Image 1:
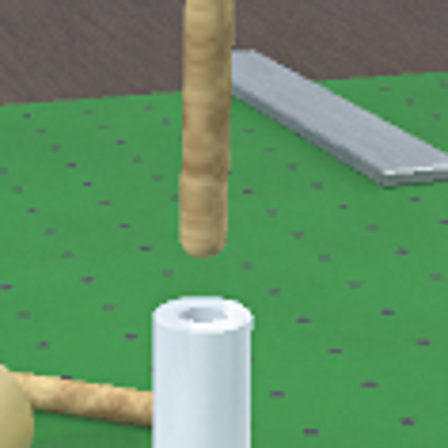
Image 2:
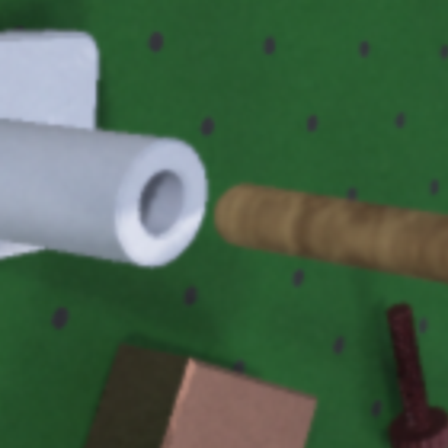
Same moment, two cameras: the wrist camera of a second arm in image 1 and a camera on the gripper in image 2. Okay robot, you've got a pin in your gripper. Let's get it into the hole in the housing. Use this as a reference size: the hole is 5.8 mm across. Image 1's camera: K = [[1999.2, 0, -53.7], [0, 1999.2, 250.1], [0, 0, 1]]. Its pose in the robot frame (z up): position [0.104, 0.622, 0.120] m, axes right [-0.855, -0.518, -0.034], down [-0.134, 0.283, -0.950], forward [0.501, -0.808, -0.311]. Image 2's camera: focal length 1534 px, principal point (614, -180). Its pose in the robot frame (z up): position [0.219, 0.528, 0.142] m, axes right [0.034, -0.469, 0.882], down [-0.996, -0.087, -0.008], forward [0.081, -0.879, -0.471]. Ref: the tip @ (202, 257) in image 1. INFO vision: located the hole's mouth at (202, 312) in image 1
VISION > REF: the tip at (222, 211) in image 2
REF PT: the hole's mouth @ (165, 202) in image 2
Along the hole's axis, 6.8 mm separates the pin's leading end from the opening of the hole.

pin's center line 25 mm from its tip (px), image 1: (208, 43)
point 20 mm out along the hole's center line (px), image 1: (203, 145)
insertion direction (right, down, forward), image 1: [0.03, 0.95, 0.31]
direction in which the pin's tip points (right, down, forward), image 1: [0.01, 0.95, 0.31]
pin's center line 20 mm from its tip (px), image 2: (407, 242)
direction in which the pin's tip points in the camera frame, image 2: [-0.89, -0.01, 0.46]
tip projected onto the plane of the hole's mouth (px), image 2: (165, 202)
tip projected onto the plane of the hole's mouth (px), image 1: (202, 312)

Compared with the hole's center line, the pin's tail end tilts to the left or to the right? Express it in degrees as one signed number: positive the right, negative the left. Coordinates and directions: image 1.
1

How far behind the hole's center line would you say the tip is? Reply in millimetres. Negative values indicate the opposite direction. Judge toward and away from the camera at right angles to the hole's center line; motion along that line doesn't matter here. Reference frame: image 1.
0
